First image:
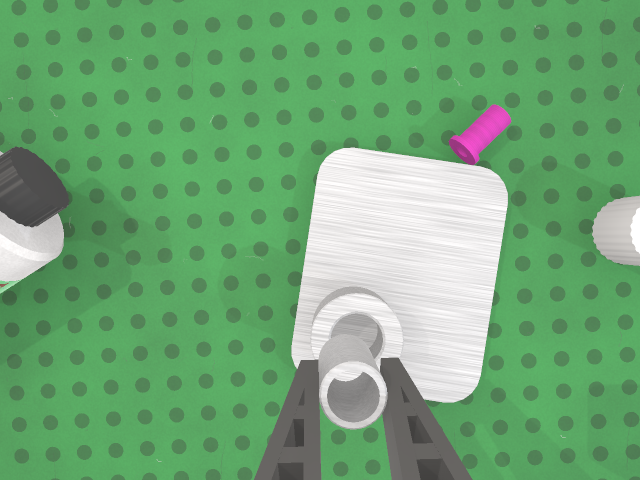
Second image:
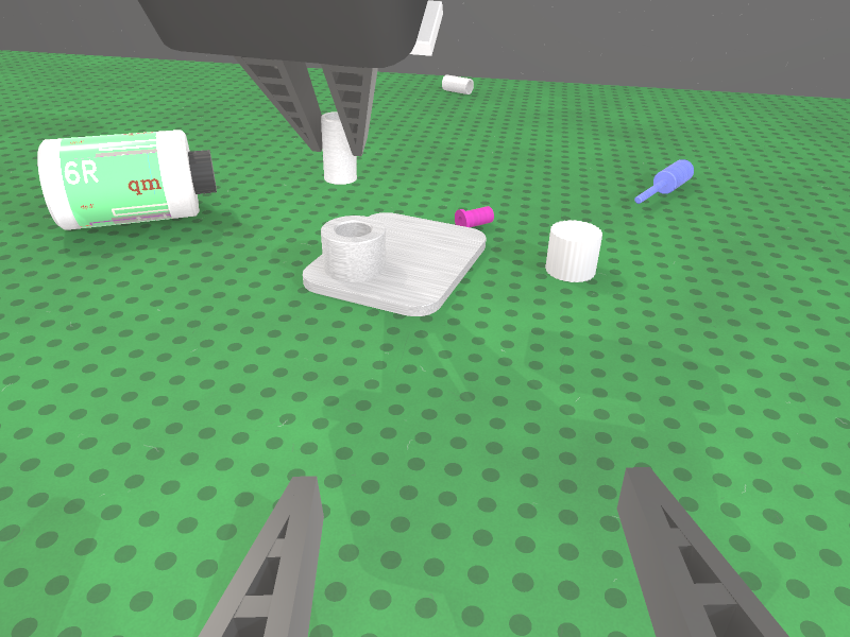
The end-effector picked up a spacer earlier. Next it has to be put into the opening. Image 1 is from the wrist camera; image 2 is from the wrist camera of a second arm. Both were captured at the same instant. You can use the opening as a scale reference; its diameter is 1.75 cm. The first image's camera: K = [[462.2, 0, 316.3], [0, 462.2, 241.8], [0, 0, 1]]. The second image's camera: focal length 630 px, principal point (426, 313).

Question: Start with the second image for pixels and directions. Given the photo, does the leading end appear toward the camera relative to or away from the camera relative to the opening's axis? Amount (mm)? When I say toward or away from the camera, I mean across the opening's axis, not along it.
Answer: away, 2 mm
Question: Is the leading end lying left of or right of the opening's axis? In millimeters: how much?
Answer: left, 5 mm
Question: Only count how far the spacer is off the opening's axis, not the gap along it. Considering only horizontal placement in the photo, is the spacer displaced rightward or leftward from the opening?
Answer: It's displaced leftward.
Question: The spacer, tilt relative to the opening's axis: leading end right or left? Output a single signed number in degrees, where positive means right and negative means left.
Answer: -1
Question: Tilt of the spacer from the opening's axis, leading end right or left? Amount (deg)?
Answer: left, 1°
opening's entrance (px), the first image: (356, 340)
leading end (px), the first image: (345, 360)
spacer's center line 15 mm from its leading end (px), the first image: (349, 377)
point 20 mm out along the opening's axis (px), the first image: (361, 355)
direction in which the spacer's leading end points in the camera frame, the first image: [0.00, -0.01, 1.00]
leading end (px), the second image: (340, 178)
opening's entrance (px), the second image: (353, 228)
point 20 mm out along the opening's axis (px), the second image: (351, 189)
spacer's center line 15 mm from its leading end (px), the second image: (339, 146)
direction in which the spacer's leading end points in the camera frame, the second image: [-0.04, 0.84, 0.55]
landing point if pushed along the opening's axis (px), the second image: (343, 227)
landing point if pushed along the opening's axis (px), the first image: (342, 340)
